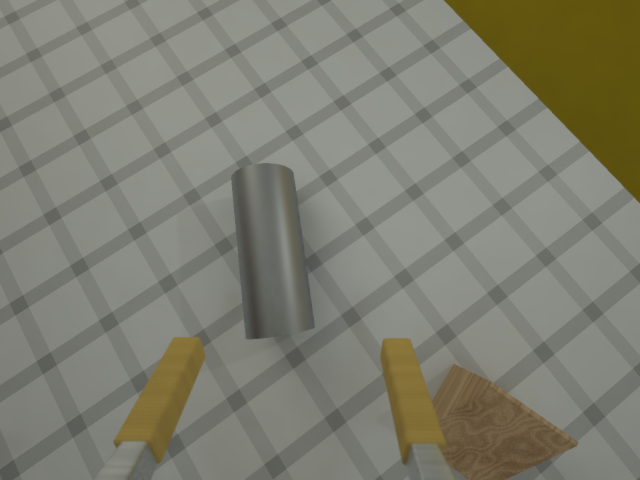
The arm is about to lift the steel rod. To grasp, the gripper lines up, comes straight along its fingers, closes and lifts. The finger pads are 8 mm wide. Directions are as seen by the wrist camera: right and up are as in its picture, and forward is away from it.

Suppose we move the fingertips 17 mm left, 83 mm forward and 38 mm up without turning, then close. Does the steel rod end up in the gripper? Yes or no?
Yes

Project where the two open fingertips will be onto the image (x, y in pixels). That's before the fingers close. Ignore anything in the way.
[228, 238] and [326, 239]

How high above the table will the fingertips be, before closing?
9 mm

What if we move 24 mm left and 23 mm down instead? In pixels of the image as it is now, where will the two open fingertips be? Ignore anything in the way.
[135, 413] and [312, 414]
